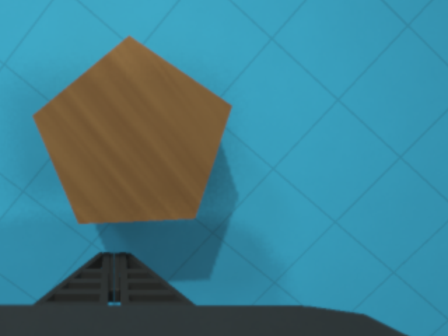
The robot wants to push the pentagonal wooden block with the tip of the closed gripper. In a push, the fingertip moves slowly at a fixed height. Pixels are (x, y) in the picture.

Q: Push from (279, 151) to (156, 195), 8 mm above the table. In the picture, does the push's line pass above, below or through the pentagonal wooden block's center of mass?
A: Below it

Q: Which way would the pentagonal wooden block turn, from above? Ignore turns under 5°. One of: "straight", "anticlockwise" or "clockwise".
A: clockwise
